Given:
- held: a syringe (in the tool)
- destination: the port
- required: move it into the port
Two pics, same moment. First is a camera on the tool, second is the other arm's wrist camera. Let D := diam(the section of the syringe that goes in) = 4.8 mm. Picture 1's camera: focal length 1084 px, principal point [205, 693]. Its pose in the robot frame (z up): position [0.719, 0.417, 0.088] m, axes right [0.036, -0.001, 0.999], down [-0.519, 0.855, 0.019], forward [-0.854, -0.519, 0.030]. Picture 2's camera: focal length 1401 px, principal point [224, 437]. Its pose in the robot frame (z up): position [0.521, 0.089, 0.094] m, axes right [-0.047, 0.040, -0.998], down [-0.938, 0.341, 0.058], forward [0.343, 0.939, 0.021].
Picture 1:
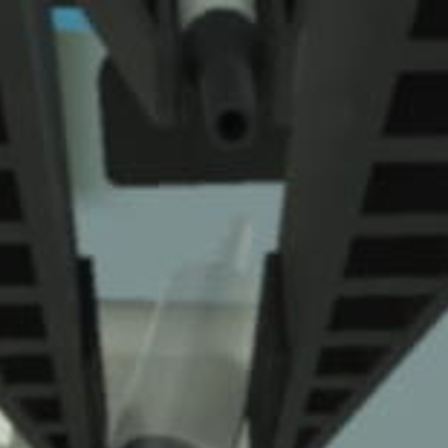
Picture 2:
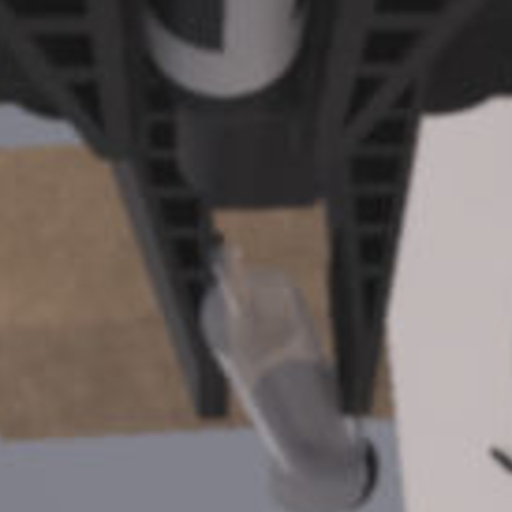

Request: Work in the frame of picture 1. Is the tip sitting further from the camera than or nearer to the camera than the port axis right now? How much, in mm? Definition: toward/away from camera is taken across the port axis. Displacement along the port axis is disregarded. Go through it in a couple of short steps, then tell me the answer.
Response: Tip at [239, 226], port at [232, 126]
Gap along the axis ≈ 37.3 mm
Pushed straight in, it lands at [222, 107]
Its miss has a component of 20.5 px nearer to the camera
Scale that way ≈ 5.81 px/mm
Offset = 20.5 / 5.81 = 3.5 mm
Final answer: Nearer, 3.5 mm
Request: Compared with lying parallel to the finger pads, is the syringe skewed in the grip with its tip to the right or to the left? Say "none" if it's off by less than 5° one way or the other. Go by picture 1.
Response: Right
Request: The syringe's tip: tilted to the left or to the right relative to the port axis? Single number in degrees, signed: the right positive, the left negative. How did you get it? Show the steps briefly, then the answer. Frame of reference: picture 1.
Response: Tip at [239, 226]
30 mm back along its center line: [197, 369]
If it were straight, that would be at [257, 347]
The difference has a component of 62.9 px to the left
At about 7.25 px/mm, that's 62.9 / 7.25 = 8.7 mm
Its rear end leans asin(8.7 / 30) = 17° that way, so its tip points to the right
Final answer: +17
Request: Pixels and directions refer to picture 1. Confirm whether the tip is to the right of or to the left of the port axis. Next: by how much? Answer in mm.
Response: Left, 1.2 mm
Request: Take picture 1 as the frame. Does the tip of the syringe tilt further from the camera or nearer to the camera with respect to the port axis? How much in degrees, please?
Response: Nearer, 6°
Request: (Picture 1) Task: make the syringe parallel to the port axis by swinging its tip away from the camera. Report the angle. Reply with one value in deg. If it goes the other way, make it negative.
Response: +6
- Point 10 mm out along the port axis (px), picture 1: [236, 155]
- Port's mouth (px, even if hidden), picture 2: [217, 159]
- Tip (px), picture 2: [224, 256]
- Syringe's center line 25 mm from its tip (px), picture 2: [263, 334]
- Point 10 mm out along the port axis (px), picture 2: [215, 196]
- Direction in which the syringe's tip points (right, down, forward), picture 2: [-0.25, -0.39, -0.89]
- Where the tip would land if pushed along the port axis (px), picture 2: [231, 134]
